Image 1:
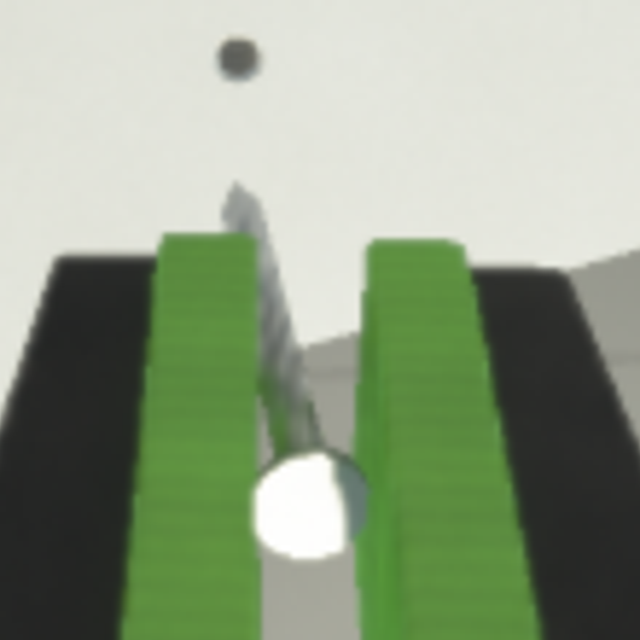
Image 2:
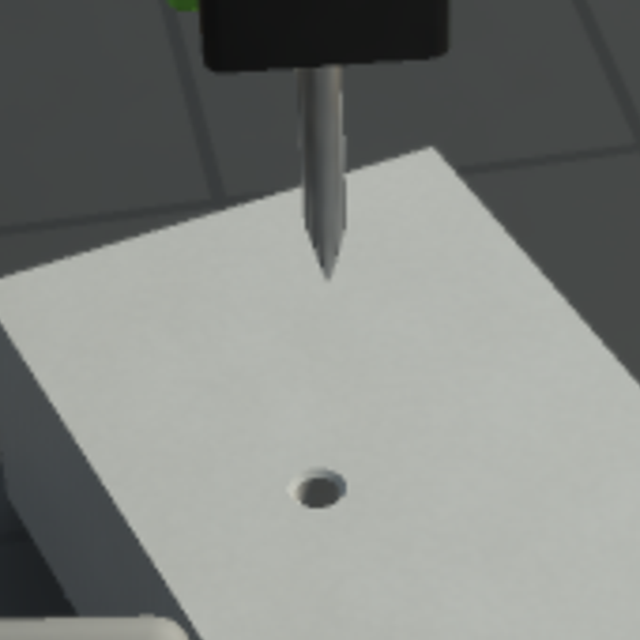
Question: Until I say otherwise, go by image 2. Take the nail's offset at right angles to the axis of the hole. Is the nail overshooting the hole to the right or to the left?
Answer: right
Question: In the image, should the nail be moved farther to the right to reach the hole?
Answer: No
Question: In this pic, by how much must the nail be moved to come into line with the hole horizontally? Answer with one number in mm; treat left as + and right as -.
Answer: +1 mm
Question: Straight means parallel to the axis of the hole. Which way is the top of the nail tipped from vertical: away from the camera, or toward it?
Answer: away
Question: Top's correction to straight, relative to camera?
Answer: 7° toward the camera.
